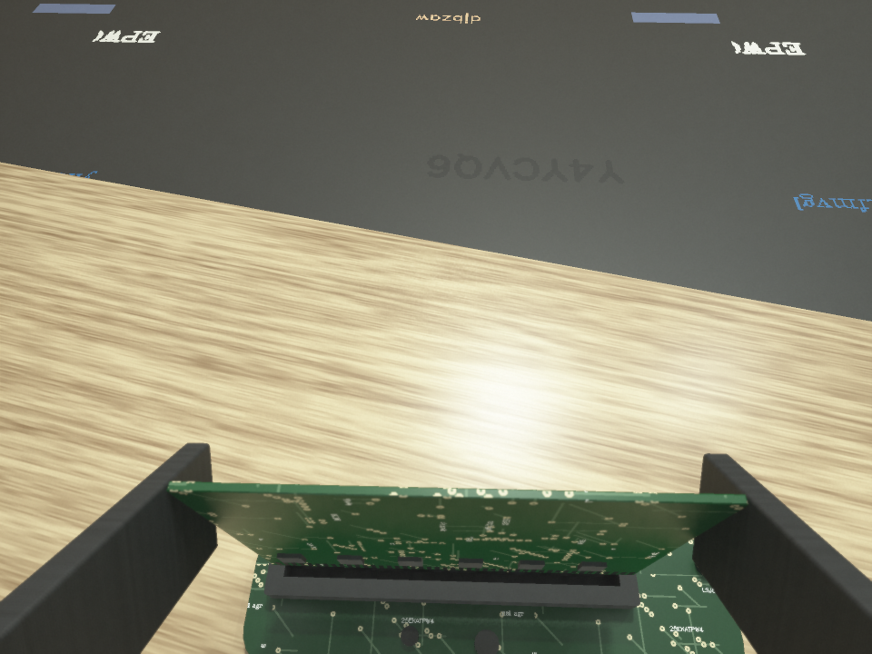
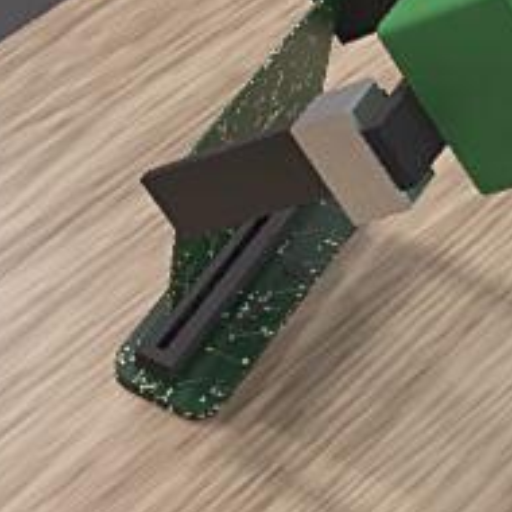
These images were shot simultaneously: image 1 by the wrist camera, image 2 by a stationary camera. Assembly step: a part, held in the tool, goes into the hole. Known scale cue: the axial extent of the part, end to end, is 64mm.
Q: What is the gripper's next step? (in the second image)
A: It's lined up and straight, so guide it straight in.
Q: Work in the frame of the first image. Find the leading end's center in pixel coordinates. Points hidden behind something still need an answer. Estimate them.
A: (451, 566)
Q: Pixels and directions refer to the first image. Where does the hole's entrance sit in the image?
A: (450, 575)
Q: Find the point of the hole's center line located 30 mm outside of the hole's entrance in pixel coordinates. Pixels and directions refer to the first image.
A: (450, 552)
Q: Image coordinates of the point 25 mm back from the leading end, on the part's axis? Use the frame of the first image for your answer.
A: (451, 545)
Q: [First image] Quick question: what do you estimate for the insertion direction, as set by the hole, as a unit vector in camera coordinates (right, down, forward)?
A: [0.02, 0.55, 0.84]
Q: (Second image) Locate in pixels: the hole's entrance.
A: (235, 253)
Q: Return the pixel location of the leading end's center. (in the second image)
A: (242, 220)
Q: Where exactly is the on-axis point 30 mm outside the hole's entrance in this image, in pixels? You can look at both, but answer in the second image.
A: (246, 184)
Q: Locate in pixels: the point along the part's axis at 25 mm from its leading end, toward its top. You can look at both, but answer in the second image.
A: (251, 161)
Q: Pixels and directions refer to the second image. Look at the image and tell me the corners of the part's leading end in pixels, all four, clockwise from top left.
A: (306, 135), (311, 137), (173, 310), (168, 308)
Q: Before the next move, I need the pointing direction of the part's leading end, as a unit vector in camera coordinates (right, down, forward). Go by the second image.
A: [-0.02, 0.60, 0.80]
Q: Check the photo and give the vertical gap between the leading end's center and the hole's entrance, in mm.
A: 14.7
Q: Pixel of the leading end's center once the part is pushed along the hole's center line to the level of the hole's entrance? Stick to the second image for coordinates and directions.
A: (237, 253)
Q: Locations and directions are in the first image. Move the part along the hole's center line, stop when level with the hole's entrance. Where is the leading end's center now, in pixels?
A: (451, 576)
